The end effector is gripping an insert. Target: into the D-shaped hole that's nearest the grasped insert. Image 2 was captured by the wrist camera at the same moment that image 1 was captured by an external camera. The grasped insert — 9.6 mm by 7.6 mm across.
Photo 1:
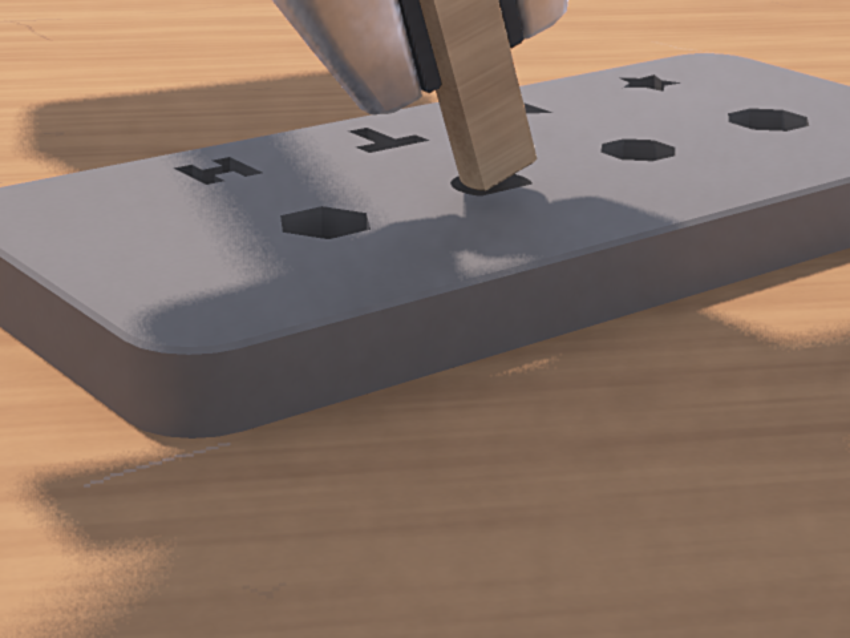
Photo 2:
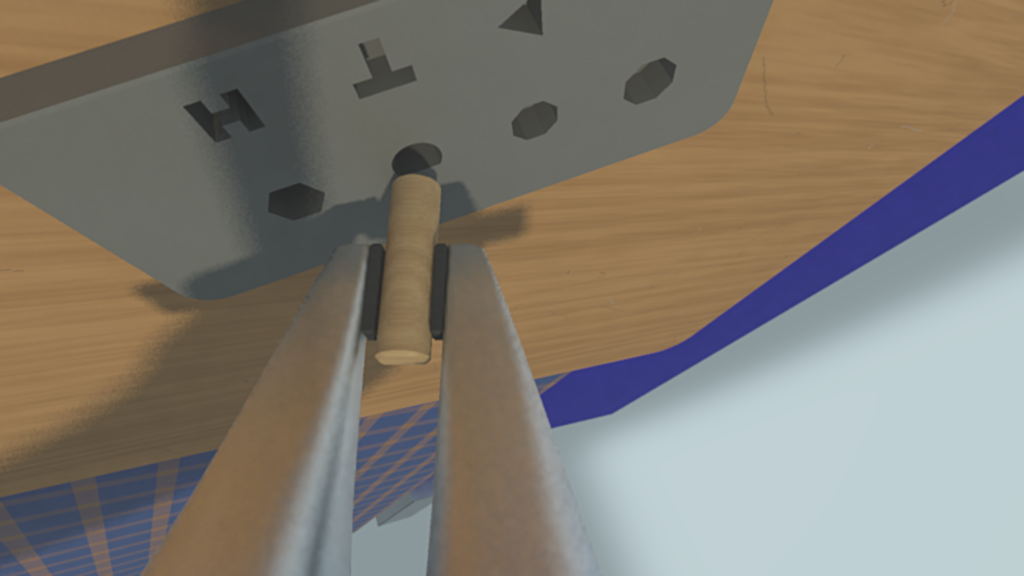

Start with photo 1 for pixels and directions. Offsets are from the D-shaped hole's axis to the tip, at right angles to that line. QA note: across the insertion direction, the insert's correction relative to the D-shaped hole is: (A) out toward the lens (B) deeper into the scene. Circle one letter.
B
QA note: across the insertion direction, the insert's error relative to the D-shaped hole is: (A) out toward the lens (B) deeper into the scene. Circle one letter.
A
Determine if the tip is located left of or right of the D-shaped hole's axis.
Right
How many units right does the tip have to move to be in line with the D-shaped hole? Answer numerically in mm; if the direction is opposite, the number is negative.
-0.9
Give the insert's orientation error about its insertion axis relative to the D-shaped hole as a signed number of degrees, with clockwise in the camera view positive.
5°
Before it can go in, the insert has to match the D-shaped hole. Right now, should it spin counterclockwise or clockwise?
counterclockwise
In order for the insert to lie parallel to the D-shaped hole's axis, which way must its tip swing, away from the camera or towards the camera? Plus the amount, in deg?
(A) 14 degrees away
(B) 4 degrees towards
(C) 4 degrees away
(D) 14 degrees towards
D
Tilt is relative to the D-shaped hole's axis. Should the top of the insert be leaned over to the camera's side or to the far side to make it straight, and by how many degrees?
To the far side, 14 degrees.
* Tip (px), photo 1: (499, 171)
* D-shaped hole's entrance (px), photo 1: (491, 183)
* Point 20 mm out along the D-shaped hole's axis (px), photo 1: (495, 23)
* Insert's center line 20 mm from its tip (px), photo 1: (460, 25)
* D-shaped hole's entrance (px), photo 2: (417, 161)
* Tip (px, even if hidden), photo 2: (416, 185)
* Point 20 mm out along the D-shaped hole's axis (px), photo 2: (445, 244)
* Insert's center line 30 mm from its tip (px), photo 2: (405, 328)
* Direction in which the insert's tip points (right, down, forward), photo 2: [0.00, -0.92, 0.39]
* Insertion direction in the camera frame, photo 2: [-0.33, -0.85, 0.41]
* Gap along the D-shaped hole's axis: 2.8 mm
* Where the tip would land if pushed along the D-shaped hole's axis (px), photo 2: (413, 175)
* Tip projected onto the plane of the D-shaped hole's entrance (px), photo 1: (498, 193)
